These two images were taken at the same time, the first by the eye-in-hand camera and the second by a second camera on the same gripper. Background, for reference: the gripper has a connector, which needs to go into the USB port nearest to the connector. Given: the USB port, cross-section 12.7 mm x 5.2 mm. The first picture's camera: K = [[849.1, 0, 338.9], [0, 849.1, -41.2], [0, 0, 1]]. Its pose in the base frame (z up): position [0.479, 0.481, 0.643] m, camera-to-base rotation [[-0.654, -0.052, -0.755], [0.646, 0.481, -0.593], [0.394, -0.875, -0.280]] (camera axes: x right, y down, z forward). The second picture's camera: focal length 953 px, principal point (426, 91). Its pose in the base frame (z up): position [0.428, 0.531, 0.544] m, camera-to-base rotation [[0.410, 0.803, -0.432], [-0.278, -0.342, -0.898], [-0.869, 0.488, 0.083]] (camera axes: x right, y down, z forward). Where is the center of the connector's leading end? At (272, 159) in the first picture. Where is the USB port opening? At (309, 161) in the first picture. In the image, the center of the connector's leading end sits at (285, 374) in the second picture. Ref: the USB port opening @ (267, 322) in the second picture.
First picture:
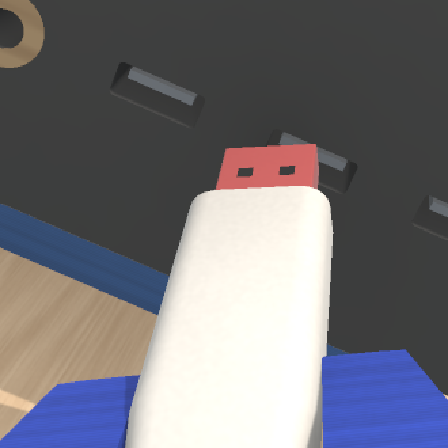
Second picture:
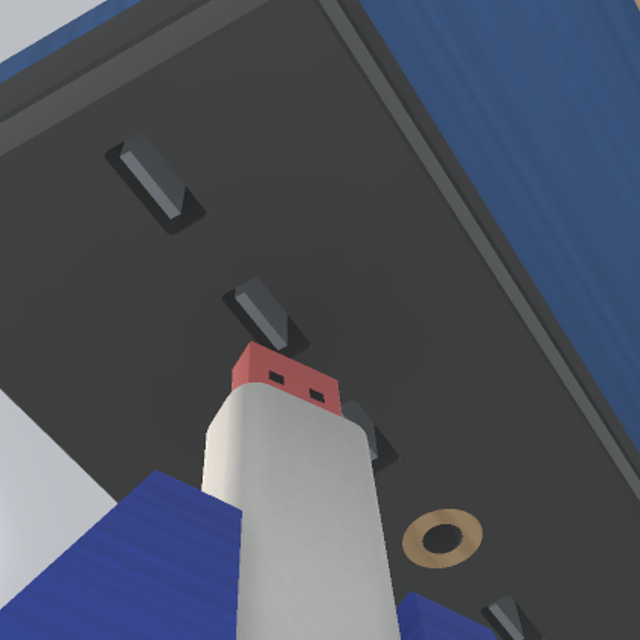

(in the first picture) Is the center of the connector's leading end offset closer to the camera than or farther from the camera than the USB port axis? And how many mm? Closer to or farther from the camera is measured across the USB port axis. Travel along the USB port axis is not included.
closer, 1 mm

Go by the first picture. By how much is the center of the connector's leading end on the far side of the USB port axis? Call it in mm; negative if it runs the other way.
-1

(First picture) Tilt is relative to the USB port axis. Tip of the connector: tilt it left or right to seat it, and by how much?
Right by 5°

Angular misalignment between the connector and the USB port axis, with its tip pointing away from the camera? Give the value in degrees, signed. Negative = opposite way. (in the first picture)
-6

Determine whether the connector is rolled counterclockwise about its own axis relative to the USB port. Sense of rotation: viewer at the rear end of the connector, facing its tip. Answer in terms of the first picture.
yes

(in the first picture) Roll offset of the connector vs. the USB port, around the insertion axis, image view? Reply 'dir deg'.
ccw 28

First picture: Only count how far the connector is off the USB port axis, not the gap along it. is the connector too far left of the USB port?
yes

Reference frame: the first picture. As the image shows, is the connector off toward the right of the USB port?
No

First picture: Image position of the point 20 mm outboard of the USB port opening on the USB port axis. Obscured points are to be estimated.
(287, 248)

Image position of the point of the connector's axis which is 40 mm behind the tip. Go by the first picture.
(226, 429)

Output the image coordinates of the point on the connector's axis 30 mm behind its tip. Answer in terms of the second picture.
(293, 560)

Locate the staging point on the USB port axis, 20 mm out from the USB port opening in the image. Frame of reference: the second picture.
(265, 443)

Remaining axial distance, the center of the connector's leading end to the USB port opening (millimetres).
4 mm

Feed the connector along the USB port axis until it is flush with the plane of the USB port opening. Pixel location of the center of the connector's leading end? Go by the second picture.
(285, 351)

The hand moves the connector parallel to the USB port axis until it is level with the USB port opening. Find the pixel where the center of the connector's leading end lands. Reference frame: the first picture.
(278, 144)
